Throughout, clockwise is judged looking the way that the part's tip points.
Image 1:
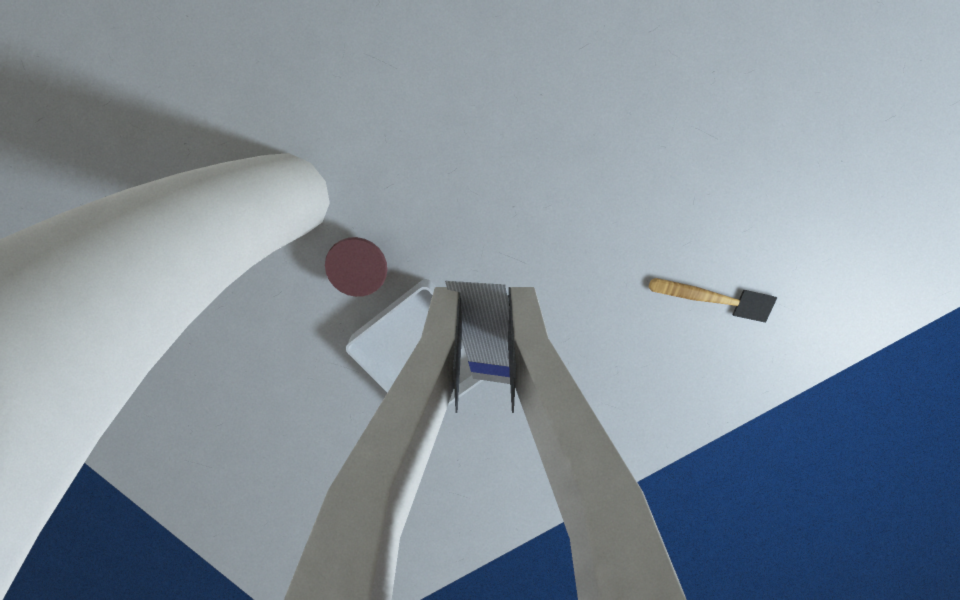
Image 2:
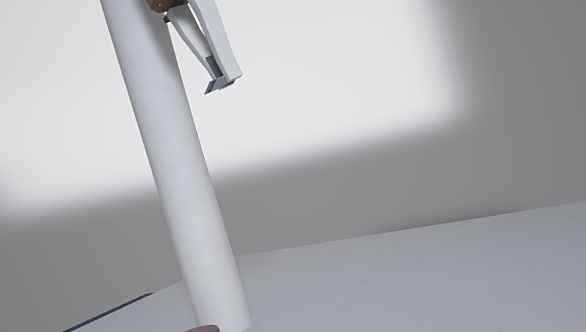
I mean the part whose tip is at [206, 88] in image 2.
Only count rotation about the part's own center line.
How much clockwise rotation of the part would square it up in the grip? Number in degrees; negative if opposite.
-19
